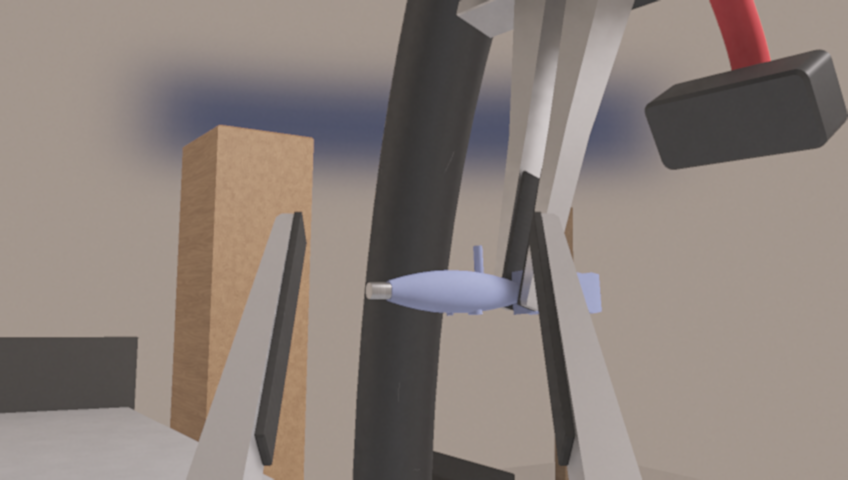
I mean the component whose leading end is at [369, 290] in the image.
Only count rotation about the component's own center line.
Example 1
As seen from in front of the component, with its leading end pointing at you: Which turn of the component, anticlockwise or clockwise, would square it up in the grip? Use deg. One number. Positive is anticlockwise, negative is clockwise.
-4
